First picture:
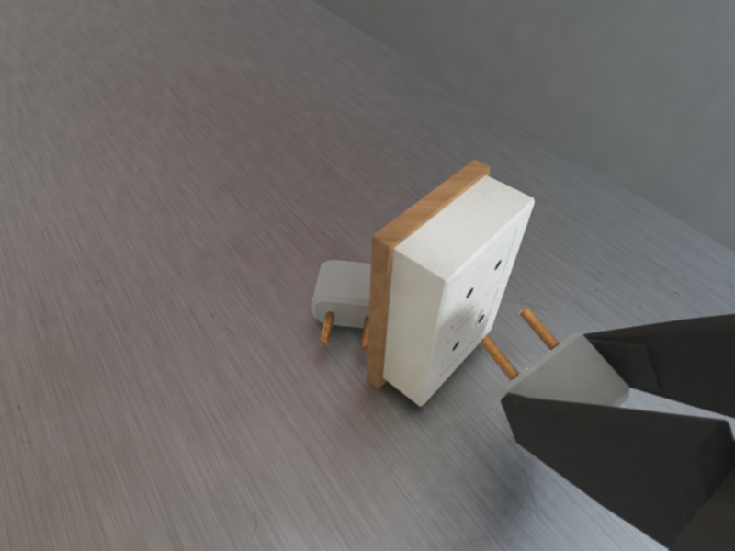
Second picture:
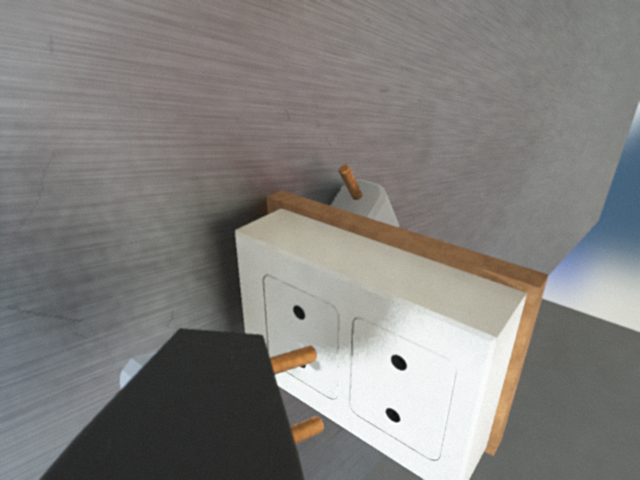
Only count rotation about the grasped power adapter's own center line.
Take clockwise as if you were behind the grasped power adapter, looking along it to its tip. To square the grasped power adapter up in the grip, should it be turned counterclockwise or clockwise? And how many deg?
21 degrees clockwise

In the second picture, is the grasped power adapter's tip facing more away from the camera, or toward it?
Away

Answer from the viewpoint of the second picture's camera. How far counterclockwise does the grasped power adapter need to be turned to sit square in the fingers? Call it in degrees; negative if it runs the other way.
-21
